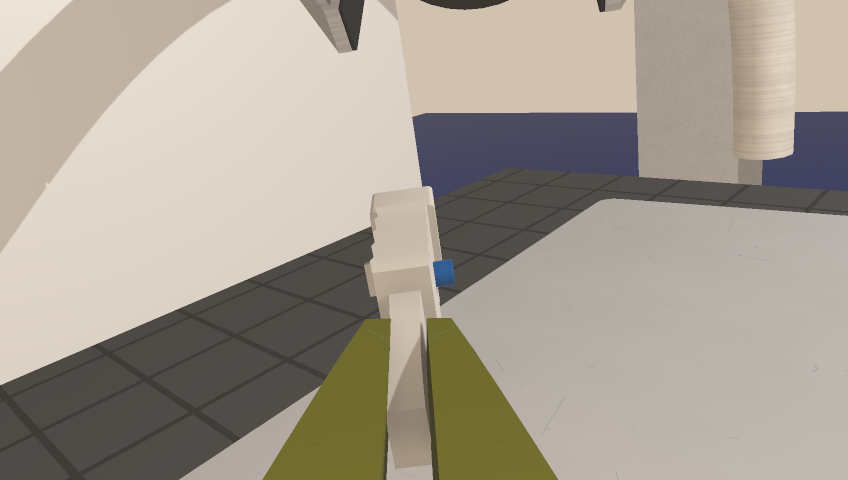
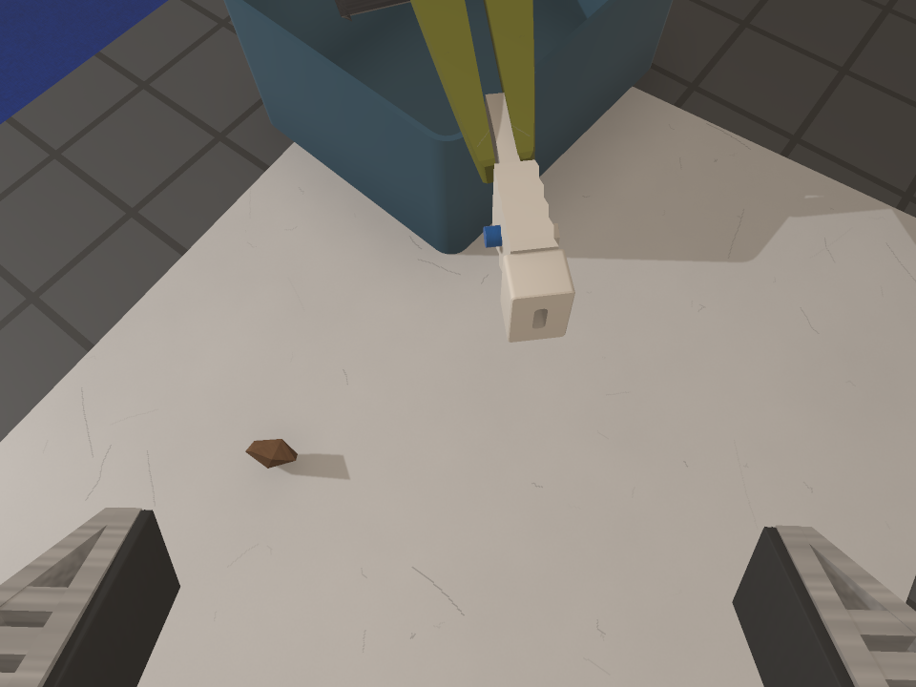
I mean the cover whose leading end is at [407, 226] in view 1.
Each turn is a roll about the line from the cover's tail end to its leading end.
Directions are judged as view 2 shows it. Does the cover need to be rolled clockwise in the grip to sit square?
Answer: no
